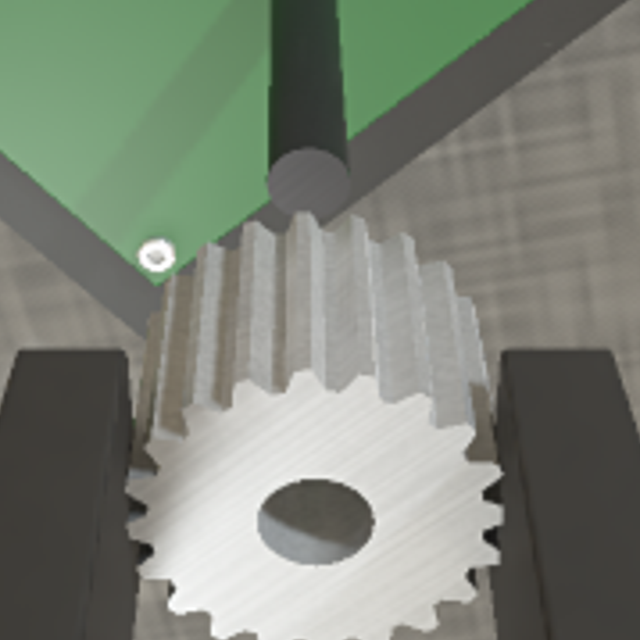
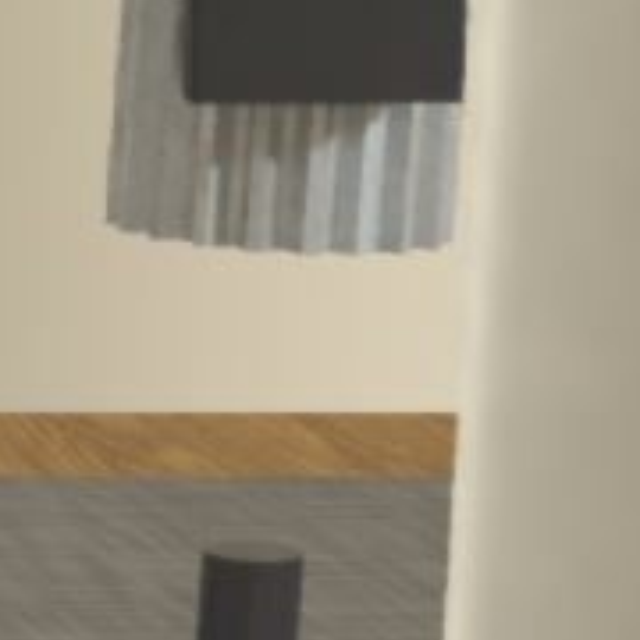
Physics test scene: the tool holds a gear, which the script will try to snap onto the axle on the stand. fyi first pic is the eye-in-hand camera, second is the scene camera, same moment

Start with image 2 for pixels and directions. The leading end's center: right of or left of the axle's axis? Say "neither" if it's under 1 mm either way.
neither
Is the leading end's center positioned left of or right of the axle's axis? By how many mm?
0.0 mm
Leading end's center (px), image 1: (313, 352)
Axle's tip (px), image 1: (308, 184)
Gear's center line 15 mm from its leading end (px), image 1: (314, 464)
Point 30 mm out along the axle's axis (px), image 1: (313, 357)
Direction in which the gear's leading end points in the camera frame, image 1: [0.01, -0.48, 0.88]
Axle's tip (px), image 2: (253, 550)
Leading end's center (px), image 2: (279, 229)
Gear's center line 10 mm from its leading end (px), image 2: (287, 119)
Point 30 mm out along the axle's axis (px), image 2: (279, 221)
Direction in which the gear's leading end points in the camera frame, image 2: [-0.08, 1.00, 0.02]
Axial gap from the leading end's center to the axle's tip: 29.2 mm
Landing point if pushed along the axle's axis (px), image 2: (253, 551)
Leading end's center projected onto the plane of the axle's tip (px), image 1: (309, 184)
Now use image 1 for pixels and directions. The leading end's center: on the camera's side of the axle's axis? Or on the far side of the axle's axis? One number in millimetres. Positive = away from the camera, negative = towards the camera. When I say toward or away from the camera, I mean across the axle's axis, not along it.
0.0
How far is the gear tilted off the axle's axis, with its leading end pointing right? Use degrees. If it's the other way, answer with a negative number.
0.4
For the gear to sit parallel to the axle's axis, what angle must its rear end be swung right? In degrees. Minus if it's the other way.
0.4
